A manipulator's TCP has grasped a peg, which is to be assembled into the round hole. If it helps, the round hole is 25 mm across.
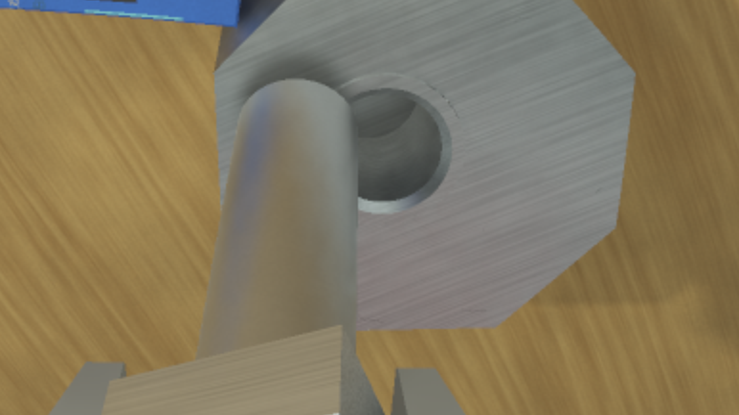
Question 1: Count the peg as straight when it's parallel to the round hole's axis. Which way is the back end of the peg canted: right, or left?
It's canted left.

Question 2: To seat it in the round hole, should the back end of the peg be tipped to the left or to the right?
right

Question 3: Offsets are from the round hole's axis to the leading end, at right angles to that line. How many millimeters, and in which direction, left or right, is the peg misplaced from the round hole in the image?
17 mm, left

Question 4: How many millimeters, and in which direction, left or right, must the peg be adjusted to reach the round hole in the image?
17 mm, right

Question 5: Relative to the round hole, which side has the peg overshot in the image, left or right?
Left

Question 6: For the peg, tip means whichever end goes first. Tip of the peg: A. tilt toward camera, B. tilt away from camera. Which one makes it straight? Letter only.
B

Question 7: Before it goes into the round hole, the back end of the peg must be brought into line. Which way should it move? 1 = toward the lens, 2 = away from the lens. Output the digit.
1

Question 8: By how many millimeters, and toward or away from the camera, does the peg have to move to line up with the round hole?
10 mm away from the camera.
